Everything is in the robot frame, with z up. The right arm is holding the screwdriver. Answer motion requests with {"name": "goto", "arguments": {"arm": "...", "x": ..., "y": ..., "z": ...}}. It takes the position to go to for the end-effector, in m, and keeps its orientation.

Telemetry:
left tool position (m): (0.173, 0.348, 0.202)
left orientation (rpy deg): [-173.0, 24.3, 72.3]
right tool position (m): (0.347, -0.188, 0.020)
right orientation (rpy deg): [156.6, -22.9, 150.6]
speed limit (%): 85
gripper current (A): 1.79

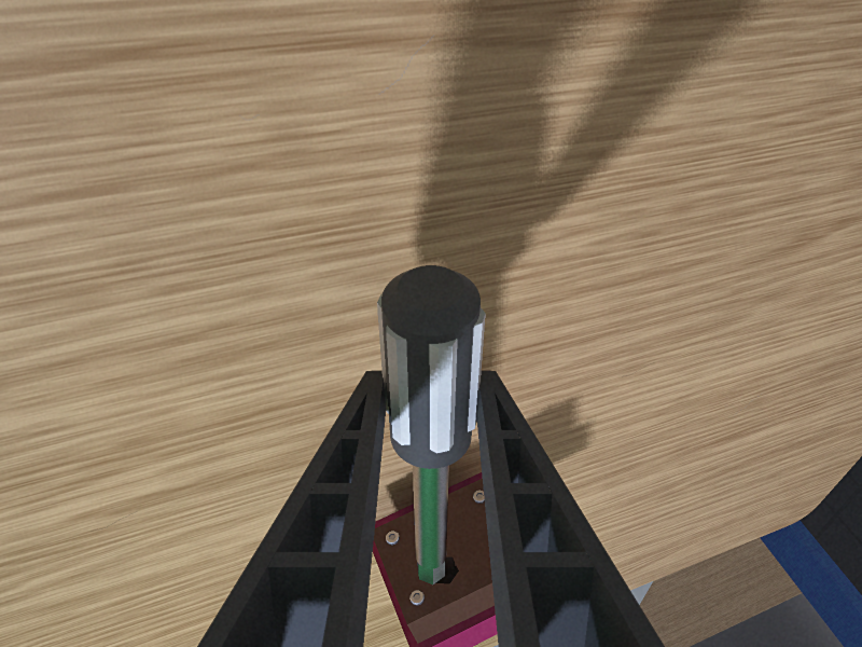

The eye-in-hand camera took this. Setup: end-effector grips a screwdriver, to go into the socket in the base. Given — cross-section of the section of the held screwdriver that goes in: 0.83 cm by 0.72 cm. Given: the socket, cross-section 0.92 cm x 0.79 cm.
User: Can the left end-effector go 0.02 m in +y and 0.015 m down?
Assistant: {"name": "goto", "arguments": {"arm": "left", "x": 0.173, "y": 0.368, "z": 0.187}}
